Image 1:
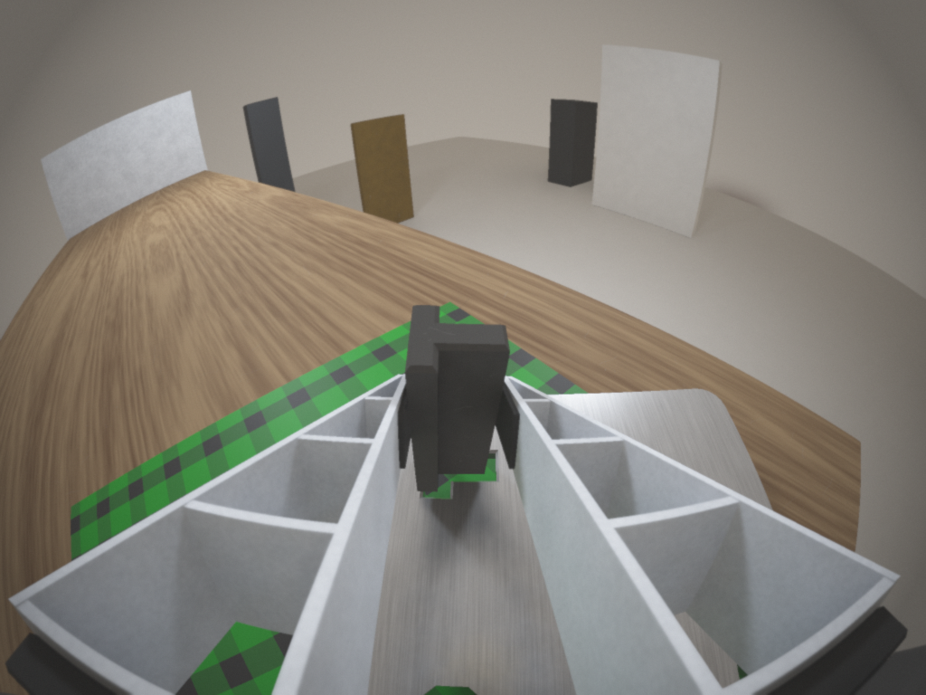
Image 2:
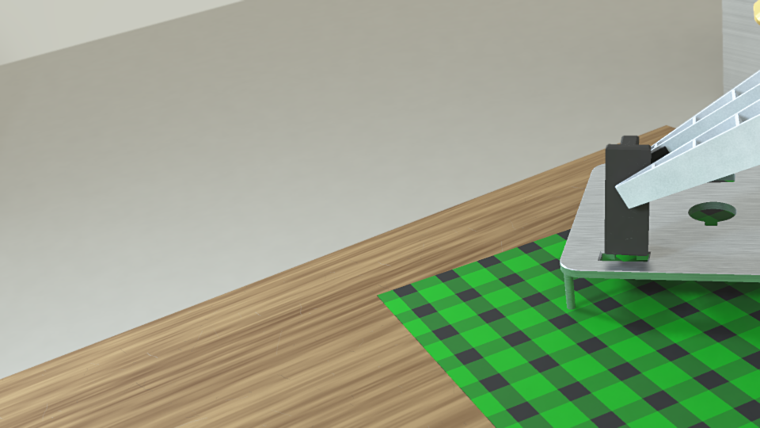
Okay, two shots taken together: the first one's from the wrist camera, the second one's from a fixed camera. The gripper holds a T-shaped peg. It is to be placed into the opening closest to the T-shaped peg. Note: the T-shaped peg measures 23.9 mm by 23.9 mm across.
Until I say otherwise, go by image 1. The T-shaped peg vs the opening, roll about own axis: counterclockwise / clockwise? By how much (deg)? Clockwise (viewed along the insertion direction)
Counterclockwise, 3 degrees
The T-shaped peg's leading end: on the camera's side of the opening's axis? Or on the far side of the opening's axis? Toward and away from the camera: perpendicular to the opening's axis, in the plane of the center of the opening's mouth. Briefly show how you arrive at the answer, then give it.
Image 1: lower end at (451, 464), opening at (460, 465)
Image 2: lower end at (627, 247), opening at (626, 249)
Let g be the gap along the axis, d the offset away from image 1's camera, and s the offset to the right in image 1
s ≈ -3.5 mm
In image 1 it looks 0.8 mm out along the axis: 0.53 g + 0.85 d + 0.02 s = 0.8
In image 2 it looks 0.9 mm out along the axis: 0.88 g + 0.01 d + 0.47 s = 0.9
Solving: g = 2.9 mm, d = -0.8 mm
Final answer: Camera's side
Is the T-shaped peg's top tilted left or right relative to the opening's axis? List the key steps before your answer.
Lower end at (451, 464)
50 mm back along its center line: (456, 373)
If it were straight, that would be at (439, 364)
The difference has a component of 15.8 px right
At about 3.75 px/mm, that's 15.8 / 3.75 = 4.2 mm
Its top leans asin(4.2 / 50) = 5° that way, so its lower end points left
Final answer: Right
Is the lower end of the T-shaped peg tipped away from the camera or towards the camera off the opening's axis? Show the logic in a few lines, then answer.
If it were straight, the T-shaped peg would be seen about 32° from end-on
It's seen about 28° from end-on
Its top leans 32 - 28 = 4° towards the camera, so its lower end points away from the camera
Final answer: Away
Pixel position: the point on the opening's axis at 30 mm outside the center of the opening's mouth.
(456, 415)
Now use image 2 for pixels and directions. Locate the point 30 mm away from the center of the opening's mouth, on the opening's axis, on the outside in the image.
(623, 202)
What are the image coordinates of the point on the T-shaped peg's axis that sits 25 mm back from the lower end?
(627, 207)
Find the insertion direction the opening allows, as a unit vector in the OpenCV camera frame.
[0.16, 0.90, 0.41]
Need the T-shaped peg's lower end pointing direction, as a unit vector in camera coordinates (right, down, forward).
[0.07, 0.93, 0.36]
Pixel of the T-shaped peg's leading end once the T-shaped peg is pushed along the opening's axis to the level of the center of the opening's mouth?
(627, 252)
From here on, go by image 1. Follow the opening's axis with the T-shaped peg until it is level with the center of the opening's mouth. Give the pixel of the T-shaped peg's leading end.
(451, 468)
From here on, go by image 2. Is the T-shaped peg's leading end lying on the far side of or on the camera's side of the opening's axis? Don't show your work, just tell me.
Camera's side
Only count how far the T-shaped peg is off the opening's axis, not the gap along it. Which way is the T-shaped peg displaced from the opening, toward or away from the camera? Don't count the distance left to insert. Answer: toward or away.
toward
